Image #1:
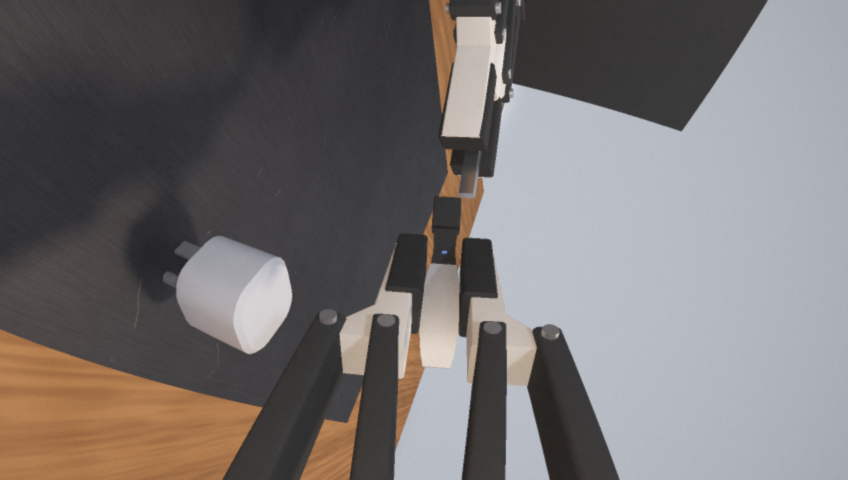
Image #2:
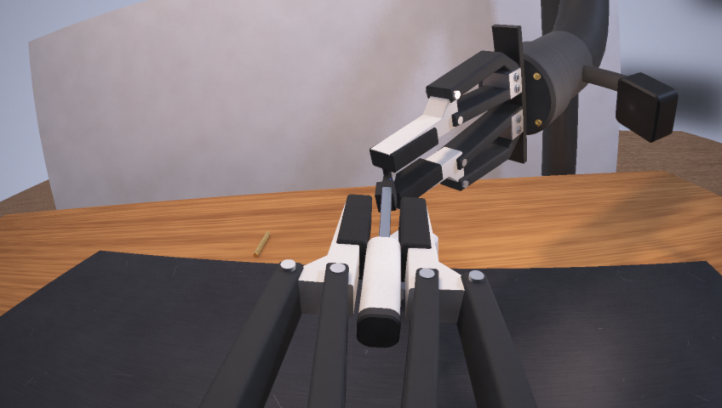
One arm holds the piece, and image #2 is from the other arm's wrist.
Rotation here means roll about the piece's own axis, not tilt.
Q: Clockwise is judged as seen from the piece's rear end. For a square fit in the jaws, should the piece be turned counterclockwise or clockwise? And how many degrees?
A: 0°
